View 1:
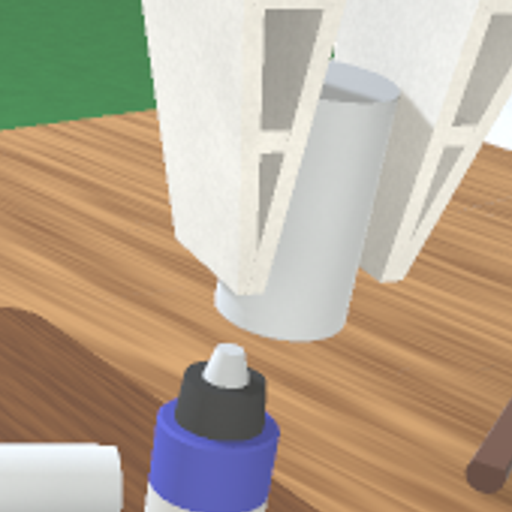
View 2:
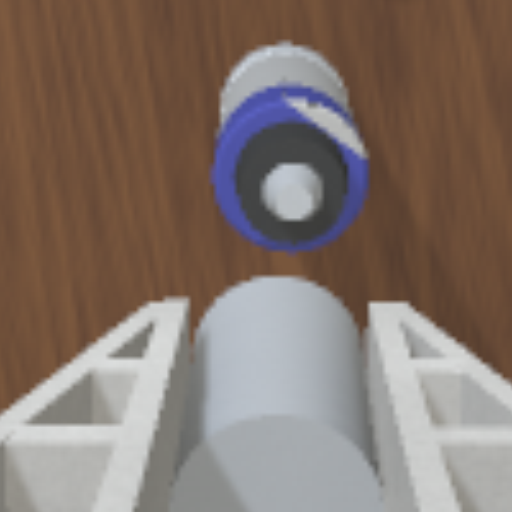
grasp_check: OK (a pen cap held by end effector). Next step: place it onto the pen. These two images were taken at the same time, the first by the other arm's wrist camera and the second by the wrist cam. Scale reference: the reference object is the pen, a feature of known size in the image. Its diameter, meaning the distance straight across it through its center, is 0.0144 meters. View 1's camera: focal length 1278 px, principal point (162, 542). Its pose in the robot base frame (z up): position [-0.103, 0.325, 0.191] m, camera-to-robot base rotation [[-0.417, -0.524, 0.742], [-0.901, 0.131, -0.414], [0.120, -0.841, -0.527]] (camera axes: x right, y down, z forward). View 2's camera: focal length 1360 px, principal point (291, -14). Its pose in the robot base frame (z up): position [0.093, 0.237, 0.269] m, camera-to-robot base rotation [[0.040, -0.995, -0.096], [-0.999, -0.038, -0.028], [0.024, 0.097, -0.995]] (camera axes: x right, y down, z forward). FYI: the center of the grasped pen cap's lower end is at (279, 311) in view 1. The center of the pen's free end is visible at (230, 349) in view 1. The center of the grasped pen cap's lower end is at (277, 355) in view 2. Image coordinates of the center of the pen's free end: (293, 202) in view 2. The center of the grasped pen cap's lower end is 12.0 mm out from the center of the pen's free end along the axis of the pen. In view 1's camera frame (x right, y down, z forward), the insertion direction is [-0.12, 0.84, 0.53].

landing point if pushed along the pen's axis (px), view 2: (276, 317)
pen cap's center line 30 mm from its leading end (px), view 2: (276, 503)
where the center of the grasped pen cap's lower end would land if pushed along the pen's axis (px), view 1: (265, 389)
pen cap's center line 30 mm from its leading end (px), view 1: (323, 94)

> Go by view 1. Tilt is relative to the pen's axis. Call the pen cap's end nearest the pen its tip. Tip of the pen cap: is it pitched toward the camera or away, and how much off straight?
Away, 3°

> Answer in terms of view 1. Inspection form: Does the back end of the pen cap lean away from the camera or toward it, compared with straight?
The back end leans 3° toward the camera.
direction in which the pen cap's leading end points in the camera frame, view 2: [-0.01, -0.16, 0.99]
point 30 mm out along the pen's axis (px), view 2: (301, 283)

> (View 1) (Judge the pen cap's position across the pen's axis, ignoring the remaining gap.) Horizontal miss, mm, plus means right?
6.1 mm
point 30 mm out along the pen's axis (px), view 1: (262, 152)

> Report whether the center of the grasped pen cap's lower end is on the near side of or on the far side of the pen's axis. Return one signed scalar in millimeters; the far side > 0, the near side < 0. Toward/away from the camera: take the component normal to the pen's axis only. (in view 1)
-12.6

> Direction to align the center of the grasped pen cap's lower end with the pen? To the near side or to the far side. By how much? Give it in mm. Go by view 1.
far side, 12.6 mm

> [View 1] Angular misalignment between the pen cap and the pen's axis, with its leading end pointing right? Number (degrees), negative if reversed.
-1
